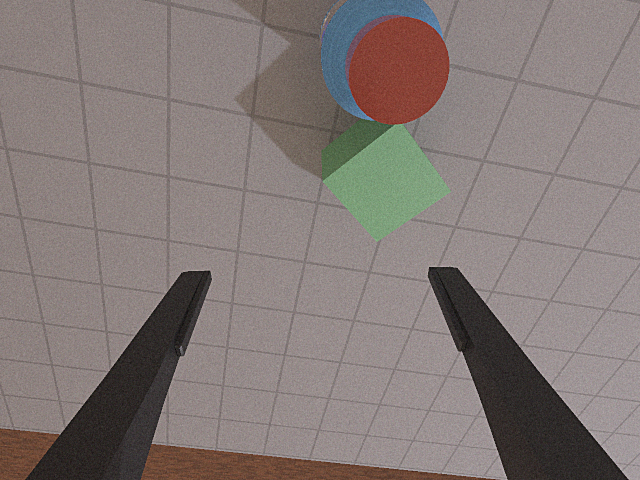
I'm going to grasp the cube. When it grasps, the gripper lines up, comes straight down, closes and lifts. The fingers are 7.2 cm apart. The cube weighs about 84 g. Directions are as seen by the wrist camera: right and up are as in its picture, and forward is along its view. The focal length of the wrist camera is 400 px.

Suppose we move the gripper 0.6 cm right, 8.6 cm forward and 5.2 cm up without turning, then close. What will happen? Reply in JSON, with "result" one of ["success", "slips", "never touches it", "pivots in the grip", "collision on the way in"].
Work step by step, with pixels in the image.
Open fingertips: (264, 166) and (396, 164)
Their height above the table: 1.8 cm
Way in: a finger hits the cube at (406, 181).
Answer: {"result": "collision on the way in"}

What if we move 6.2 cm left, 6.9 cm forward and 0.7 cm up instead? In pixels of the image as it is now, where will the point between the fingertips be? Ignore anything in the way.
(196, 247)

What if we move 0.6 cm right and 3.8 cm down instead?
(337, 387)

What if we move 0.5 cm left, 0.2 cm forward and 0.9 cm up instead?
(303, 246)

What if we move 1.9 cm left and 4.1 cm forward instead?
(276, 265)
